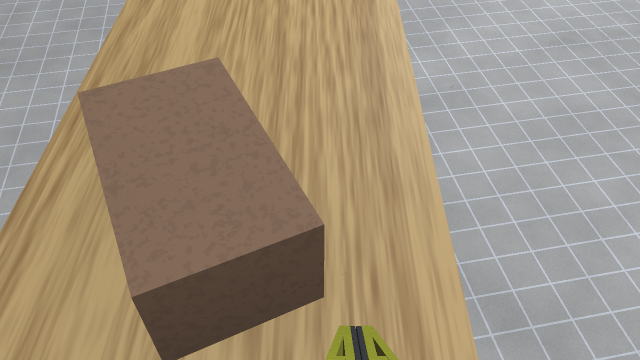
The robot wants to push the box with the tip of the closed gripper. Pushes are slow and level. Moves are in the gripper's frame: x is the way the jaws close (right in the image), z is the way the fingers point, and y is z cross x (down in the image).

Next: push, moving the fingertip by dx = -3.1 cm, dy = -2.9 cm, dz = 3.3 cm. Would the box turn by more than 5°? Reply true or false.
false
